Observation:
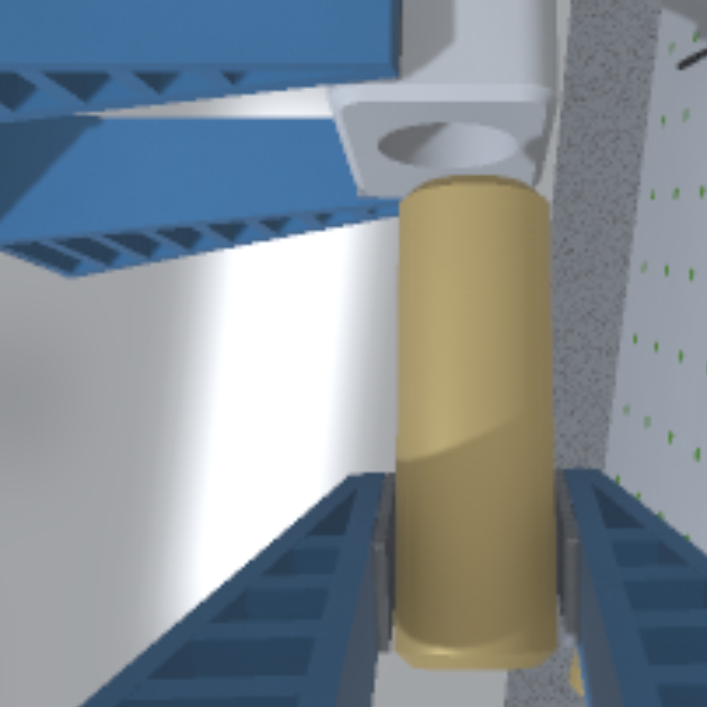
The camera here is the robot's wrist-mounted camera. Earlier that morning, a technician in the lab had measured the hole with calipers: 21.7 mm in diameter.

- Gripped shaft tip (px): (474, 194)
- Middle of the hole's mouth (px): (448, 146)
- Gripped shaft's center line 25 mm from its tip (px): (475, 369)
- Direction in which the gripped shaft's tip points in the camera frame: [-0.01, -0.98, 0.20]
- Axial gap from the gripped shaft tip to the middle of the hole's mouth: 11.3 mm
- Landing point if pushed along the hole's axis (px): (473, 118)
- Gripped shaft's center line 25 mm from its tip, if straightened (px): (477, 370)
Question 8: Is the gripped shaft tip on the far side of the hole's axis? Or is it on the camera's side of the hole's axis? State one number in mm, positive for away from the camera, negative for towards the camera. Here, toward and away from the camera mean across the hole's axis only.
-12.6
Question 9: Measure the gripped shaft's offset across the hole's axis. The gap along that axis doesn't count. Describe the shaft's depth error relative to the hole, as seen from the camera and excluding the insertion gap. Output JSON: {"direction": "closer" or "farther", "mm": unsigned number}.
{"direction": "closer", "mm": 12.6}
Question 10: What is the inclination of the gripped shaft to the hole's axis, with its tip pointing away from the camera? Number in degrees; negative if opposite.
2.2
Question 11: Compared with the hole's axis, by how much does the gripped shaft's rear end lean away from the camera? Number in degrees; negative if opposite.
-2.2
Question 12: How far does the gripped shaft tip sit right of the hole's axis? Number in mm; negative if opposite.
3.8
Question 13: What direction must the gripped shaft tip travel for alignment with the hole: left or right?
Left
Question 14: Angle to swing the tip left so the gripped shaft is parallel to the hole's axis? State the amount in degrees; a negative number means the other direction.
0.6
